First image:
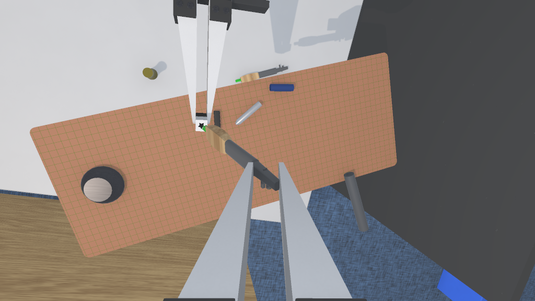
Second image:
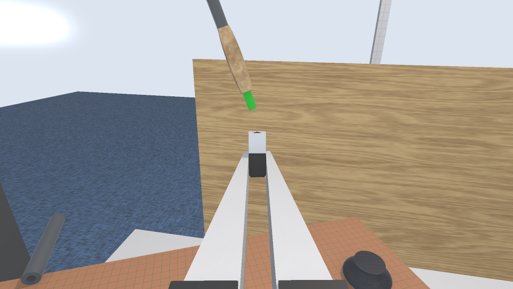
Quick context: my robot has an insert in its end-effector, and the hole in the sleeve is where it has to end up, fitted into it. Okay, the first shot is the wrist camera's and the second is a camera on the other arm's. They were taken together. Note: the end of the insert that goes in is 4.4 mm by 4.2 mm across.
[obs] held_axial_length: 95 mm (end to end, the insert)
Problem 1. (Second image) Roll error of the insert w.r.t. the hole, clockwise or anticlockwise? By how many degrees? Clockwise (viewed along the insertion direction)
Unclear from this view: probably between 21° clockwise and 23° anticlockwise. I'd look again from closer, or from another side.

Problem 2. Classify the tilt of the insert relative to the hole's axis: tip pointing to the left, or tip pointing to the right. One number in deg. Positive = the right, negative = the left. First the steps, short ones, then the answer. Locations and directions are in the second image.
Tip at (253, 109)
50 mm back along its center line: (216, 11)
If it were straight, that would be at (251, 3)
The difference has a component of 35.5 px to the left
At about 2.08 px/mm, that's 35.5 / 2.08 = 17.1 mm
Its rear end leans asin(17.1 / 50) = 20° that way, so its tip points to the right
Final answer: 20

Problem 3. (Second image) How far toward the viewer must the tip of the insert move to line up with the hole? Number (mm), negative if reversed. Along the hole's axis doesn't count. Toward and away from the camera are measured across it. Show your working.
The second image: tip at (253, 109), hole at (257, 132)
The first image: tip at (204, 127), hole at (201, 125)
Let g be the gap along the axis, d the offset away from the second image's camera, and s the offset to the right in the second image
s ≈ -2.0 mm
In the second image it looks 12.1 mm out along the axis: 0.99 g + 0.15 d = 12.1
In the first image it looks 1.5 mm out along the axis: 0.29 g + 0.95 d - 0.06 s = 1.5
Solving: g = 12.6 mm, d = -2.4 mm
Final answer: -2.4

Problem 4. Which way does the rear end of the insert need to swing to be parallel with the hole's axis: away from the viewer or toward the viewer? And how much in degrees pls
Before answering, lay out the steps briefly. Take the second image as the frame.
If it were straight, the insert would be seen about 87° from end-on
It's seen about 88° from end-on
Its rear end leans 88 - 87 = 1° away from the viewer, so its tip points toward the viewer
Final answer: 1° toward

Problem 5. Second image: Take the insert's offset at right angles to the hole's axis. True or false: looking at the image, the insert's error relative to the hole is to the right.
False

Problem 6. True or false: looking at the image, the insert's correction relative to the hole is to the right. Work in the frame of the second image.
True
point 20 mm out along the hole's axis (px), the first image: (201, 133)
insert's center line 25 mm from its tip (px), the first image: (218, 138)
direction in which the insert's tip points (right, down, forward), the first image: [-0.55, -0.36, 0.75]
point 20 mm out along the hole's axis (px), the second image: (256, 94)
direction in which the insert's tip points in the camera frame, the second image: [0.35, 0.92, 0.18]
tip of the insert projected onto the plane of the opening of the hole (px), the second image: (253, 133)
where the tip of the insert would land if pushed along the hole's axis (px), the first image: (204, 122)

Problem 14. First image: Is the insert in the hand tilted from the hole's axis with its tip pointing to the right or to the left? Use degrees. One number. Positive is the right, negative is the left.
-20

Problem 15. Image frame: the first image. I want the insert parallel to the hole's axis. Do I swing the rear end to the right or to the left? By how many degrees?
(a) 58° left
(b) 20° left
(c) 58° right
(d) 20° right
b
